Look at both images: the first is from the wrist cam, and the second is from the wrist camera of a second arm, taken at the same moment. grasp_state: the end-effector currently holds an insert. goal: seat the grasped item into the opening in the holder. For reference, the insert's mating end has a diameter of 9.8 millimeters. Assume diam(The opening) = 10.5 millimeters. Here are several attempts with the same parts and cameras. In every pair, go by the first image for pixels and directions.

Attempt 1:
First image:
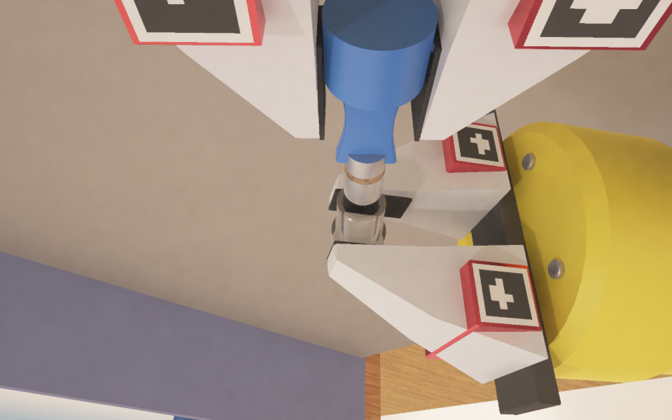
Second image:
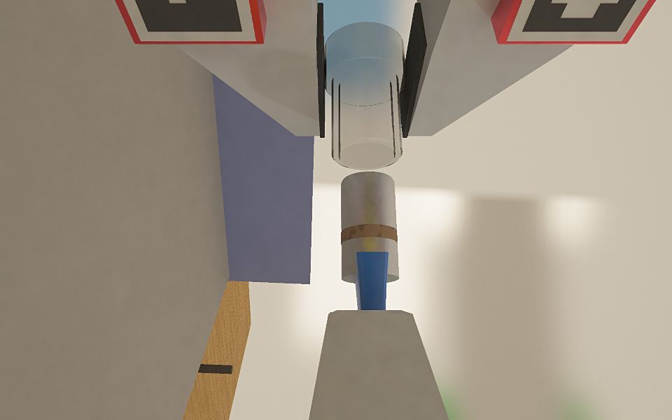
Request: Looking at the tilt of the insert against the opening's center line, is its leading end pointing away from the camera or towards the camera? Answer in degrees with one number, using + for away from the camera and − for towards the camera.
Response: 0

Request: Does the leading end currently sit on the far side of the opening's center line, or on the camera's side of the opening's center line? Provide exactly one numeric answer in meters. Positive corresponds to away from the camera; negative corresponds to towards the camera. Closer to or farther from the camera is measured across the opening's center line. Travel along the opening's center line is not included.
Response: 0.000

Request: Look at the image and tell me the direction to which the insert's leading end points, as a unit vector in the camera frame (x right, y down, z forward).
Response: [0.00, 0.52, 0.85]

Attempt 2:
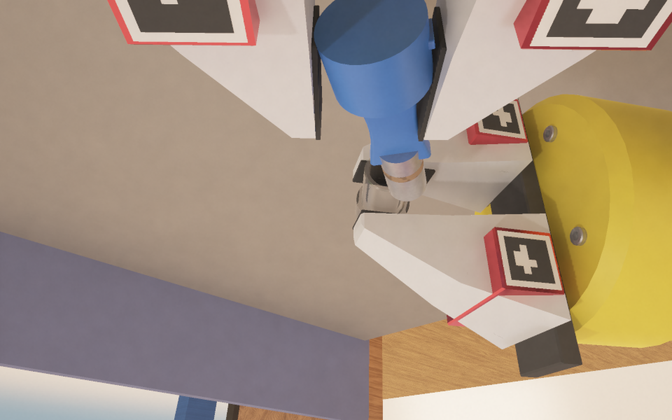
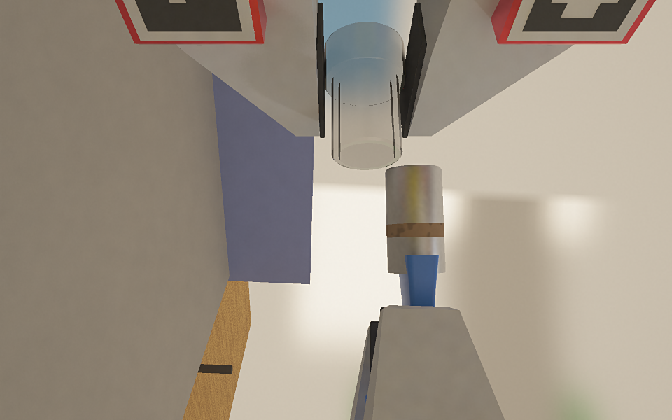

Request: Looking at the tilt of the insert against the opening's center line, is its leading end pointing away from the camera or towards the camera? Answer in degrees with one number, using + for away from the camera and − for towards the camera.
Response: +4

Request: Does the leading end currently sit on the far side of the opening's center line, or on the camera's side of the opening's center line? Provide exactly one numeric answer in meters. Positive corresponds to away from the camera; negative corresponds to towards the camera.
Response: -0.007

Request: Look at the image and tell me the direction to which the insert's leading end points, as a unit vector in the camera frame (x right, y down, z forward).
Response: [0.26, 0.47, 0.85]

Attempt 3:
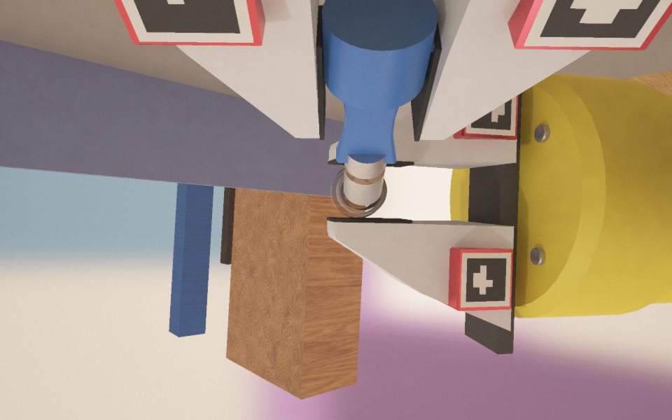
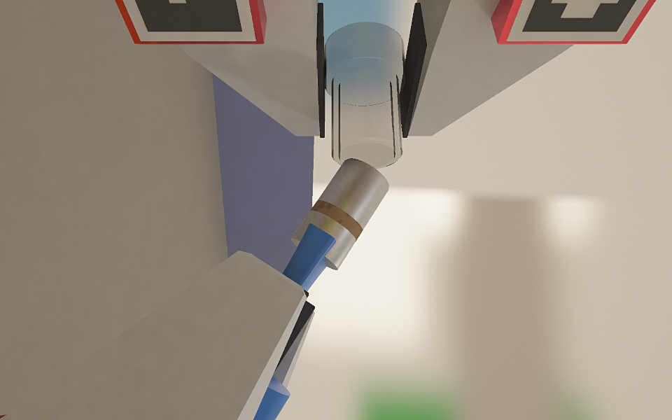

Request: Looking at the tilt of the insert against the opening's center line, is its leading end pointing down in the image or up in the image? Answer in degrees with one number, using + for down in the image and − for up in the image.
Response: +33

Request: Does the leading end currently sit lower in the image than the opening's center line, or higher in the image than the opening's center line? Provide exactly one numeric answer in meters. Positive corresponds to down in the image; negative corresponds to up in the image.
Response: 0.000

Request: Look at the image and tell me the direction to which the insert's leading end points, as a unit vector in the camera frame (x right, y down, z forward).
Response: [0.00, 0.52, 0.85]

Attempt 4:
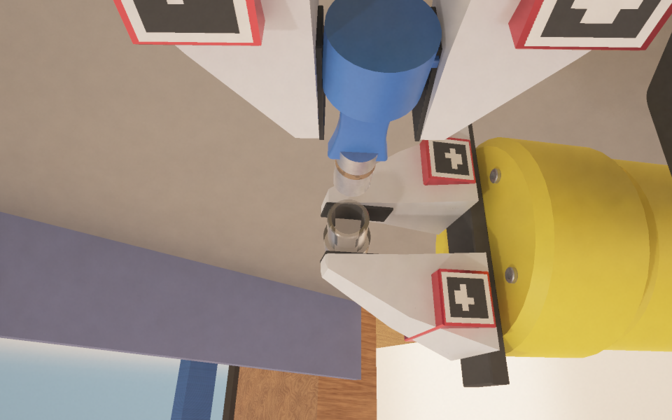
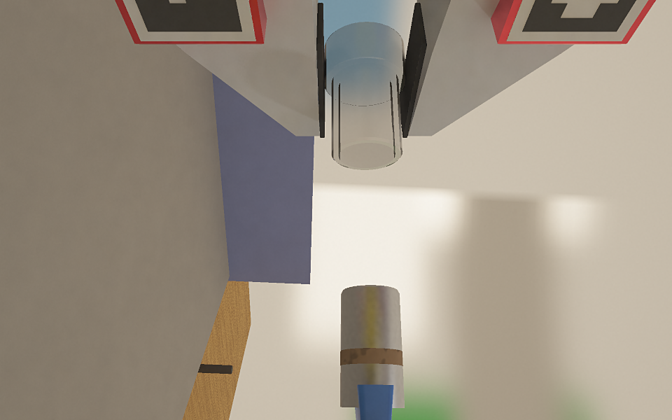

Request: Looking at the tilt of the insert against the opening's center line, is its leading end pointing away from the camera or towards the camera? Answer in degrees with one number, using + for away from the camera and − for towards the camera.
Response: -1

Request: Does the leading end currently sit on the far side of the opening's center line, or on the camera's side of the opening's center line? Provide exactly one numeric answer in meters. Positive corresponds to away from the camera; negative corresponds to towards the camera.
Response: 0.000

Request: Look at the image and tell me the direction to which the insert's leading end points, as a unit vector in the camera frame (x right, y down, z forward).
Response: [-0.06, 0.42, 0.91]
